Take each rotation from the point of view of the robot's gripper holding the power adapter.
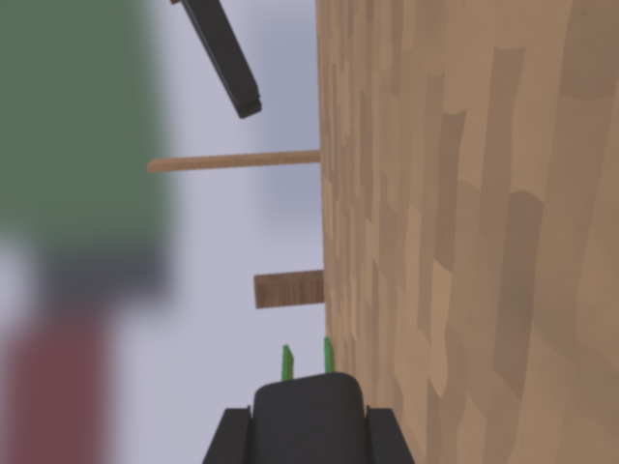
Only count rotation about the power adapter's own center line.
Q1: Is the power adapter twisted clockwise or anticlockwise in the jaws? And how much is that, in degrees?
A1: 16° anticlockwise
